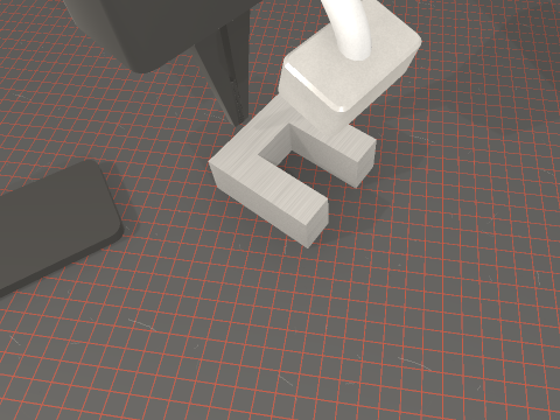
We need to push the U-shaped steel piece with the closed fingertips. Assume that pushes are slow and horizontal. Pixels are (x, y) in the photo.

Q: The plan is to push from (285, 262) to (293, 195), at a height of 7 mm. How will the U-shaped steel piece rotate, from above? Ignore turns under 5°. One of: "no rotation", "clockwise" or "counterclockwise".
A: counterclockwise
